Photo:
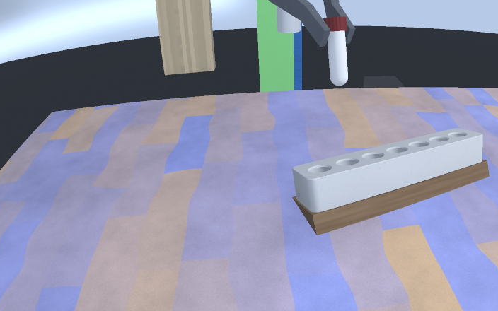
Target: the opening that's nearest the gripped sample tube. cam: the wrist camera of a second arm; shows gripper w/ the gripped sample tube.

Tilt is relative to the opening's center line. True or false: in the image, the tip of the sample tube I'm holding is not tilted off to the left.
False

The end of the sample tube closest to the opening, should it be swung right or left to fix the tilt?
It should be swung right.
